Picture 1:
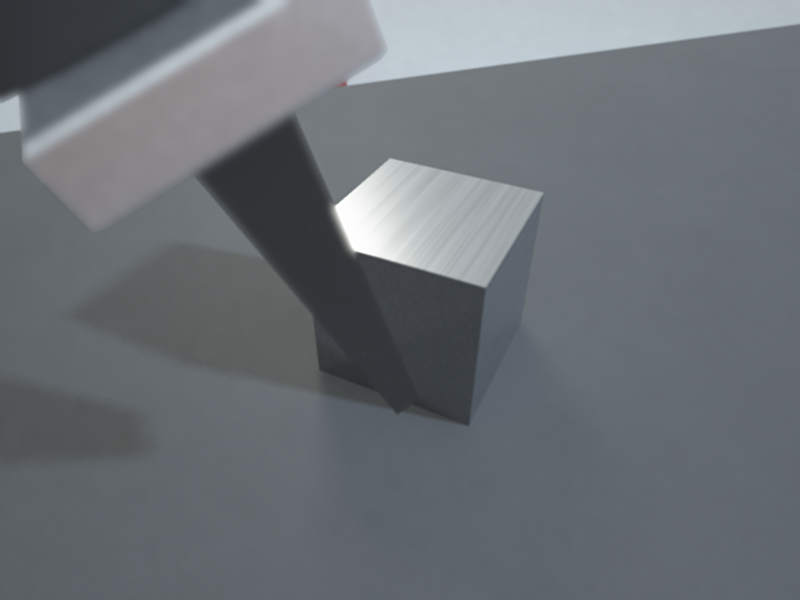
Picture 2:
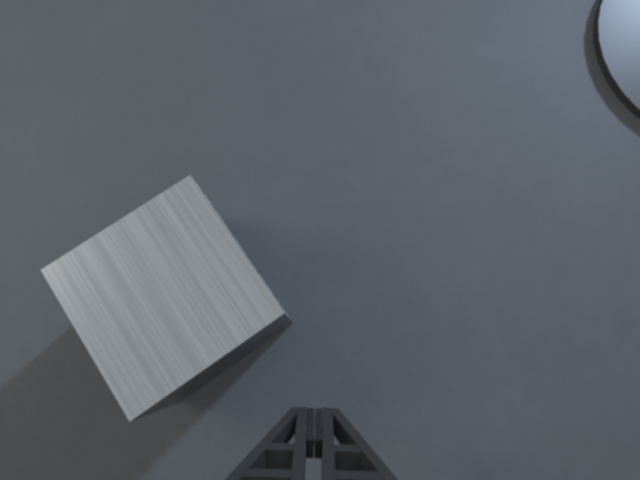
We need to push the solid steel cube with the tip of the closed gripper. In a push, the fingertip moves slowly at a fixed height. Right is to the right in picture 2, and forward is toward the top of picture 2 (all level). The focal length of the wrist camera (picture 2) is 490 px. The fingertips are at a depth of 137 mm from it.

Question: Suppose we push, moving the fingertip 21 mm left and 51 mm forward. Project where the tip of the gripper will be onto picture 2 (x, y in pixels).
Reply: (245, 237)

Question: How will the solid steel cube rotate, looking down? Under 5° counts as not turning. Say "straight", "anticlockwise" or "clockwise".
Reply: anticlockwise

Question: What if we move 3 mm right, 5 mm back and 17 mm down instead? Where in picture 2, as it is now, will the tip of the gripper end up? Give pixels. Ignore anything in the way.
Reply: (324, 425)
